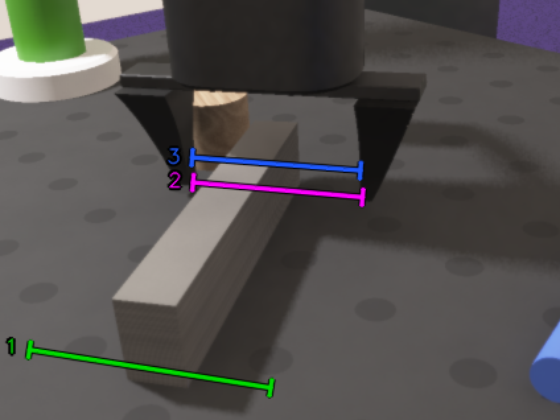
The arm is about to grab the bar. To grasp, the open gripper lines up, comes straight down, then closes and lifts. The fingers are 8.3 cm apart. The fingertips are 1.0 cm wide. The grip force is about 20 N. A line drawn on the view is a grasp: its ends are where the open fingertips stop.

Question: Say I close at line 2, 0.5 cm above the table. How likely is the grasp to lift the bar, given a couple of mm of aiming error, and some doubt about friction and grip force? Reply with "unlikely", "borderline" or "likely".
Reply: likely
